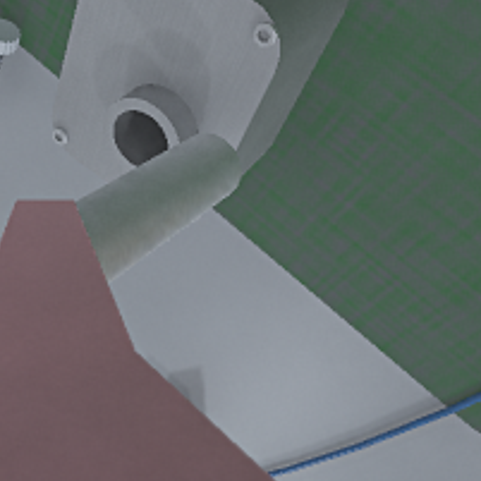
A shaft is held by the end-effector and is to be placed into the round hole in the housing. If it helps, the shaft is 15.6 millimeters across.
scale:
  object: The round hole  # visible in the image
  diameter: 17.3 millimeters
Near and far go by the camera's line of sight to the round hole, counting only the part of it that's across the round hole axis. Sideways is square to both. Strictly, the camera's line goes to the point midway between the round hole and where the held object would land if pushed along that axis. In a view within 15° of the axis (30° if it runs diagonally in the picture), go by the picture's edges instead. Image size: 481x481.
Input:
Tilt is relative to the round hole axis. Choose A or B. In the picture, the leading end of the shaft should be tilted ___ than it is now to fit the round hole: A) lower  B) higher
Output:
B
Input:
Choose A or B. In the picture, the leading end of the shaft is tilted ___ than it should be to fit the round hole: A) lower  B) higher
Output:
A
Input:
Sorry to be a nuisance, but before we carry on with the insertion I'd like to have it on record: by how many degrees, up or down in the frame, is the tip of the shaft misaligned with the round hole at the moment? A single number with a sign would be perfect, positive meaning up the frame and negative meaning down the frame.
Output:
-6°
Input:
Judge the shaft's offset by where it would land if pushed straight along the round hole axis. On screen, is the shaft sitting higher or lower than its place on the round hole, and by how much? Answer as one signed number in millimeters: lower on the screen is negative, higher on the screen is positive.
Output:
-16 mm
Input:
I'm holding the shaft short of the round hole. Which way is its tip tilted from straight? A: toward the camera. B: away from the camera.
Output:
B
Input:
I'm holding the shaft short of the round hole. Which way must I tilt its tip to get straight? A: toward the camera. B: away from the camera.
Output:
A
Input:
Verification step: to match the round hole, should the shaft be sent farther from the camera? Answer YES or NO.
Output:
YES
